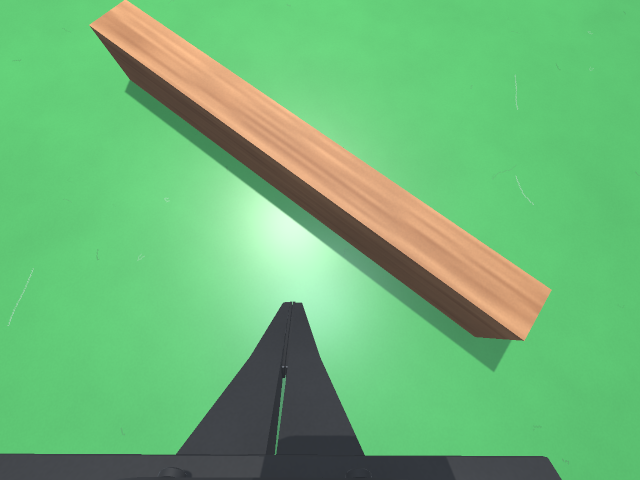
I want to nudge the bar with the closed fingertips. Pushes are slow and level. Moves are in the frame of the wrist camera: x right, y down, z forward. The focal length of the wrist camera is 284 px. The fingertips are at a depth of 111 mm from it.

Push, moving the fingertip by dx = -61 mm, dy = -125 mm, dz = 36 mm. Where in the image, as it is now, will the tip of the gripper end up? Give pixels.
[182, 49]

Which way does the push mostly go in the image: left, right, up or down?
up

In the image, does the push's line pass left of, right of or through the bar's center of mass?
Left of it

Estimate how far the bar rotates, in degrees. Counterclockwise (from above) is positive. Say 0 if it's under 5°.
-11

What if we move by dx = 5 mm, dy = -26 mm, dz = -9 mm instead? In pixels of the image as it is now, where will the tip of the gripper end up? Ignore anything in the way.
[303, 240]
